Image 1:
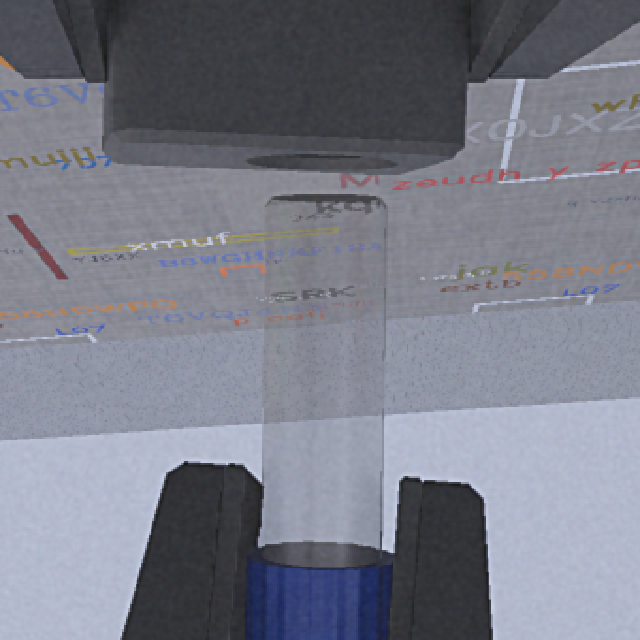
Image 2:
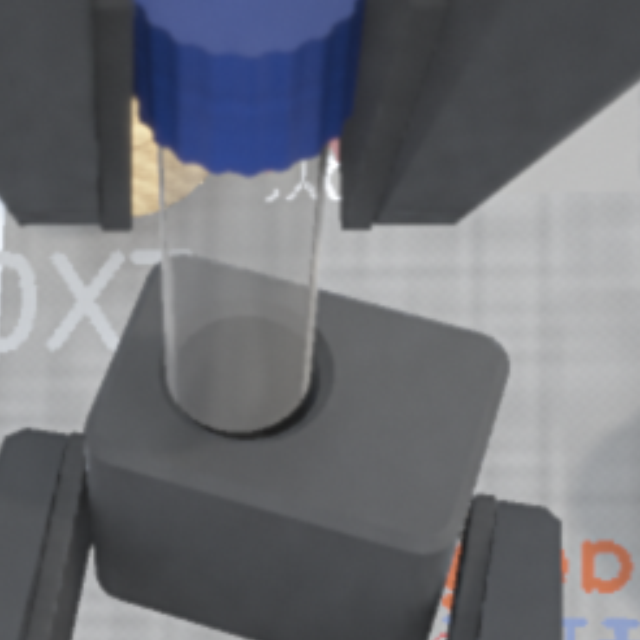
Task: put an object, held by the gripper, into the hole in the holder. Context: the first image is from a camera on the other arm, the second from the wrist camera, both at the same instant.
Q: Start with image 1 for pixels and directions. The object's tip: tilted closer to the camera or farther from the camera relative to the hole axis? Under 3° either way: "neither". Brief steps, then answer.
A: Tip at (326, 198)
30 mm back along its center line: (322, 486)
If it were straight, that would be at (316, 486)
The difference has a component of 0.1 px closer to the camera
At about 1.37 px/mm, that's 0.1 / 1.37 = 0.1 mm
Its rear end leans asin(0.1 / 30) = 0° that way
Answer: neither

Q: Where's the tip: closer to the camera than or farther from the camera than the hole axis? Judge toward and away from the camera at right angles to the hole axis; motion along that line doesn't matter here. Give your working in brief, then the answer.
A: Image 1: tip at (326, 198), hole at (321, 163)
Image 2: tip at (237, 376), hole at (246, 369)
Let g be the gap along the axis, d the offset away from image 1's camera, and s the offset to the right in image 1
s ≈ 0.6 mm
In image 1 it looks 3.6 mm out along the axis: 0.99 g + 0.1 d = 3.6
In image 2 it looks -0.7 mm out along the axis: 0.55 g + 0.83 d + 0.03 s = -0.7
Solving: g = 4.0 mm, d = -3.5 mm
Answer: closer

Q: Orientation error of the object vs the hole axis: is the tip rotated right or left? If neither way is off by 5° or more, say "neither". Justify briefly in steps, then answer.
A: Tip at (326, 198)
30 mm back along its center line: (322, 486)
If it were straight, that would be at (316, 486)
The difference has a component of 5.7 px right
At about 9.61 px/mm, that's 5.7 / 9.61 = 0.6 mm
Its rear end leans asin(0.6 / 30) = 1° that way, so its tip points left
Answer: neither

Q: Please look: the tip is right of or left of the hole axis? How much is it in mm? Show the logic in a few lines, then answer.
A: Tip at (326, 198), hole at (321, 163)
Gap along the axis ≈ 3.9 mm
Pushed straight in, it lands at (327, 159)
Its miss has a component of 5.8 px right
Scale that way ≈ 9.59 px/mm
Offset = 5.8 / 9.59 = 0.6 mm
Answer: 0.6 mm right
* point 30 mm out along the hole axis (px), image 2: (260, 154)
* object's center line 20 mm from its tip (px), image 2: (241, 238)
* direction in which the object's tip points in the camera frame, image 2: [0.04, 0.46, 0.89]
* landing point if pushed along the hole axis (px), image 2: (236, 400)

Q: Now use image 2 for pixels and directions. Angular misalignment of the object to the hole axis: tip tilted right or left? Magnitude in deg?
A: 1° right
